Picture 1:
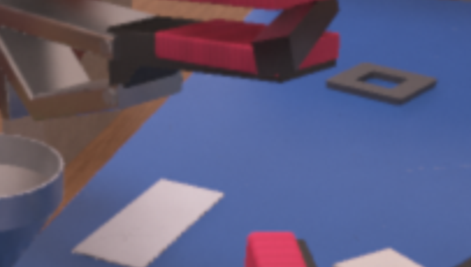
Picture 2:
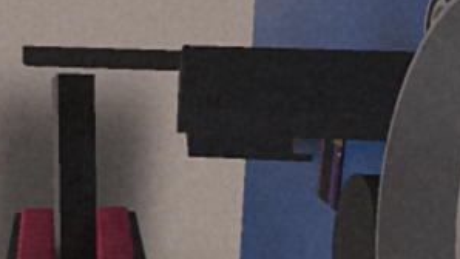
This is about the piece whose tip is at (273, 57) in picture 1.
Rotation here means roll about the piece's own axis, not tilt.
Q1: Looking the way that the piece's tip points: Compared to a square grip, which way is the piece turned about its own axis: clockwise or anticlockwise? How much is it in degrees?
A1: clockwise, 11 deg
